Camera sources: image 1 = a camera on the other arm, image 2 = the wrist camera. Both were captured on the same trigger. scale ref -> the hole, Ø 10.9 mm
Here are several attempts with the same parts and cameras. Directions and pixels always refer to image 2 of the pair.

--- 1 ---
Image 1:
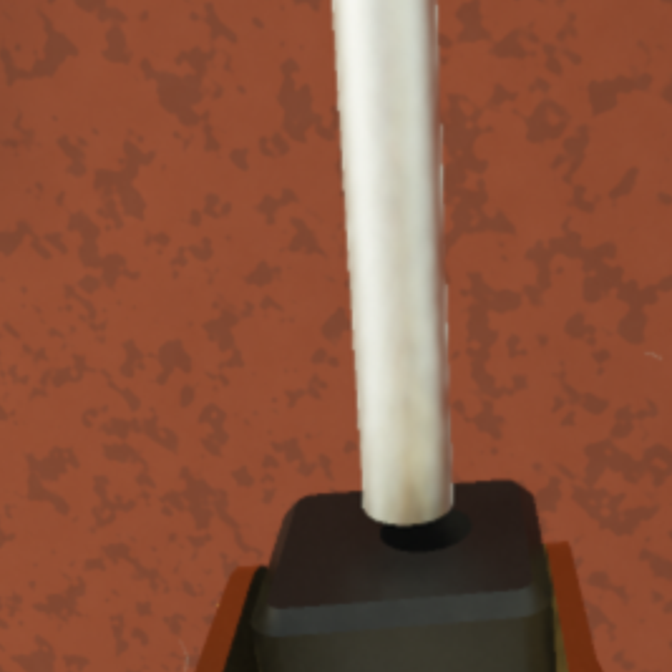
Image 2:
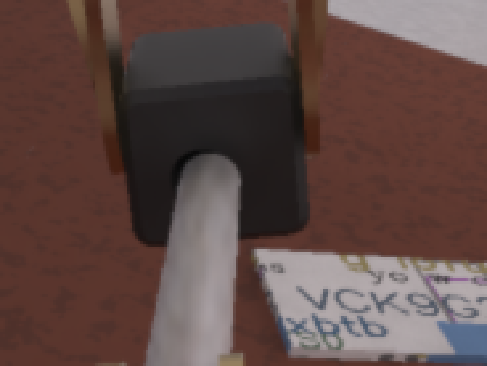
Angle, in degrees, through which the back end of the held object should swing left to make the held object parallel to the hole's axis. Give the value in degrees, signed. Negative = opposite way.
-3

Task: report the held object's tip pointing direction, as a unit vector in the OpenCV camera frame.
[0.07, -0.36, 0.93]

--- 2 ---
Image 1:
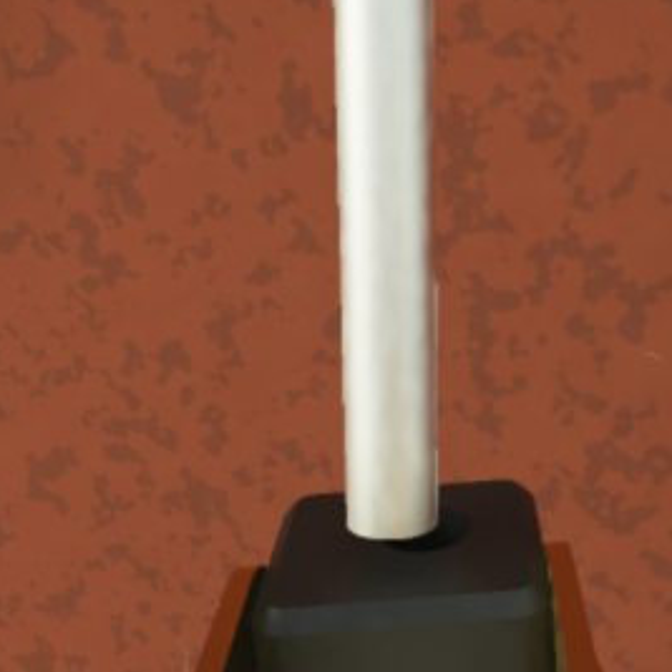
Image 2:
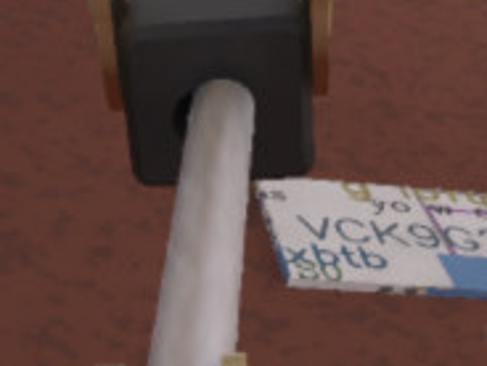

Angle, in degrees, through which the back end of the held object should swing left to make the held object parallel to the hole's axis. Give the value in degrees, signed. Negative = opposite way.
-4

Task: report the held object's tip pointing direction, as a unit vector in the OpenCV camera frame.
[0.09, -0.56, 0.82]

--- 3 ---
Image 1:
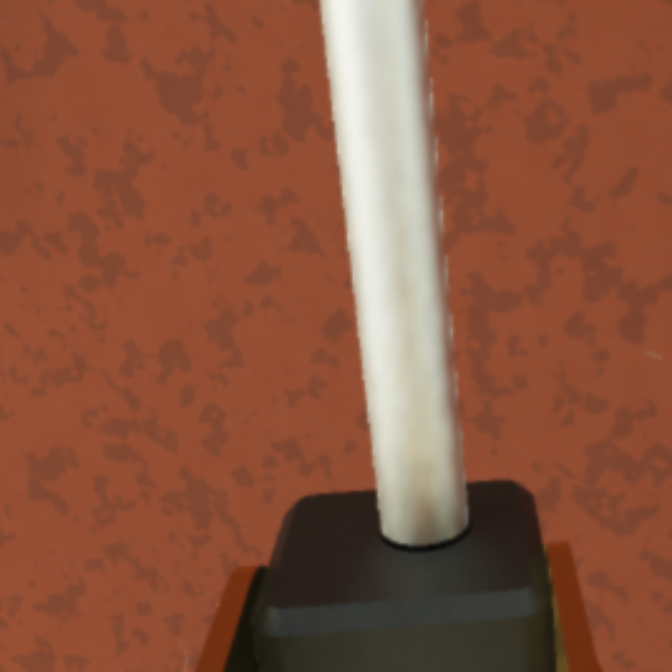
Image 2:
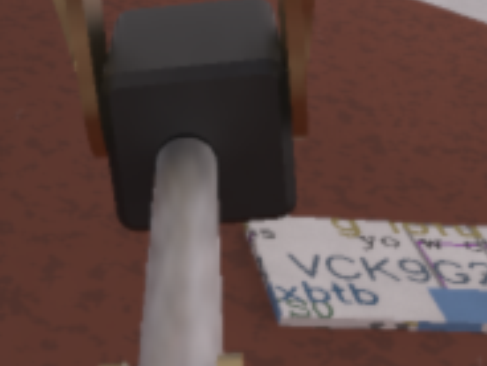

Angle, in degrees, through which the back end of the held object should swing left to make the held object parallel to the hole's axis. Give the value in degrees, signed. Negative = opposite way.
0

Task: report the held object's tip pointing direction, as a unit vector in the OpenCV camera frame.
[0.01, -0.41, 0.91]
